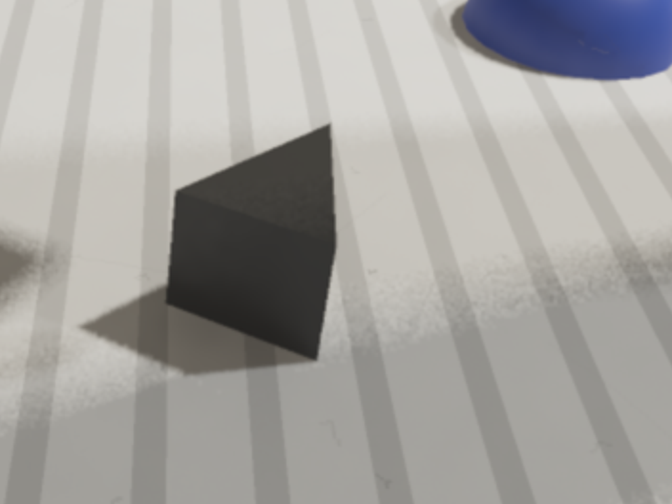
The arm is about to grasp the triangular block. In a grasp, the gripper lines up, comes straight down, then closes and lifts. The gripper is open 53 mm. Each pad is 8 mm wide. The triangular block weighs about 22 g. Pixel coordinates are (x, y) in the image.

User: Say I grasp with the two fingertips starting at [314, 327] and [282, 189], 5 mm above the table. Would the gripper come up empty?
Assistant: Yes.
